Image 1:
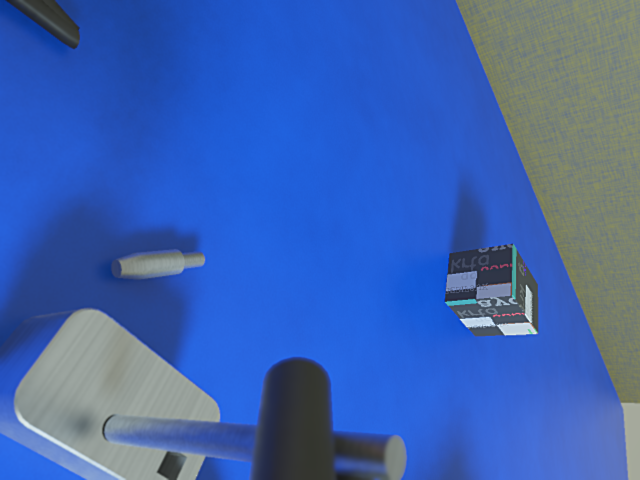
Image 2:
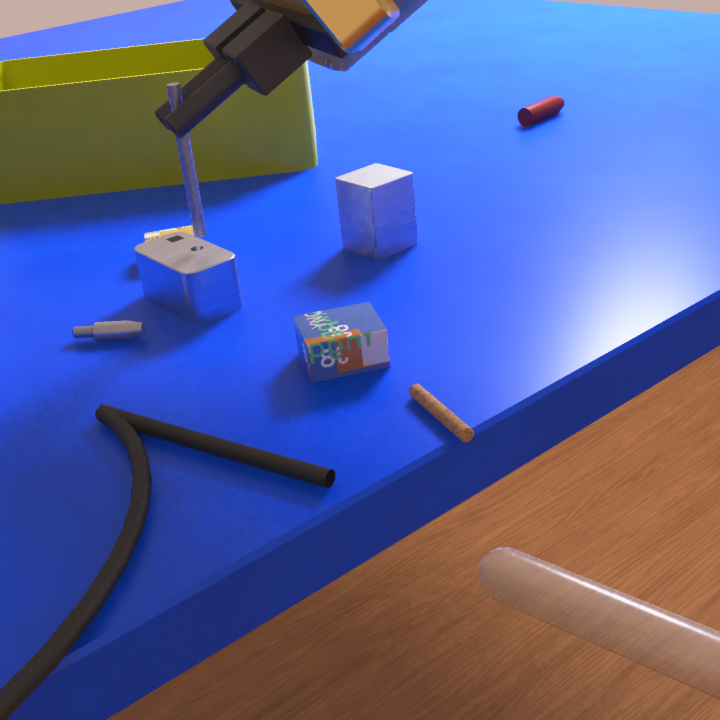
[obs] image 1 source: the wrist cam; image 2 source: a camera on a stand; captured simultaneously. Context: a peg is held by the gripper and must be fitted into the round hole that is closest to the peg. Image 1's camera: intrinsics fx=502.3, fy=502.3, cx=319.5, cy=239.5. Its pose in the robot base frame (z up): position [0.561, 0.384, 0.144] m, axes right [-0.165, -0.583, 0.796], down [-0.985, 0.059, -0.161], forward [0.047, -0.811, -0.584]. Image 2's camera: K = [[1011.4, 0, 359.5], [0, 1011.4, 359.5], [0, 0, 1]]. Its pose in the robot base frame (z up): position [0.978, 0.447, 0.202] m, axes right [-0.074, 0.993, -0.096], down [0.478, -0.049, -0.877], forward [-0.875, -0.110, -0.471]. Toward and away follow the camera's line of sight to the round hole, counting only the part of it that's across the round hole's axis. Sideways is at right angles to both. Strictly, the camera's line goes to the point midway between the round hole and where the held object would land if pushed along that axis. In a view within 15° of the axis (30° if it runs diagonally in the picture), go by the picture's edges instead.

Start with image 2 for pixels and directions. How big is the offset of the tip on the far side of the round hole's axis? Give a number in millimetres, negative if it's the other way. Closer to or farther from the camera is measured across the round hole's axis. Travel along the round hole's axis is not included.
-2.3
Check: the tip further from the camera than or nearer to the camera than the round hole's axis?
nearer
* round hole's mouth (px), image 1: (114, 427)
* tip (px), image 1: (117, 428)
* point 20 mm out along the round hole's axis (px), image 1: (165, 433)
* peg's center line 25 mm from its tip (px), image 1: (187, 436)
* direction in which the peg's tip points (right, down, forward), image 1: [-0.80, 0.16, 0.58]
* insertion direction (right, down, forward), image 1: [-0.80, 0.16, 0.58]
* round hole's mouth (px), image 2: (196, 248)
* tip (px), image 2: (200, 234)
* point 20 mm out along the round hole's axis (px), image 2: (189, 209)
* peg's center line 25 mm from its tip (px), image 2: (191, 184)
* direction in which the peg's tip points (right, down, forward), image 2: [0.10, 0.88, 0.47]
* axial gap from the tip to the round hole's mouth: 7.3 mm
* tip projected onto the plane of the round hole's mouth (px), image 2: (203, 249)
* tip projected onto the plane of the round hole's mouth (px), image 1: (100, 427)
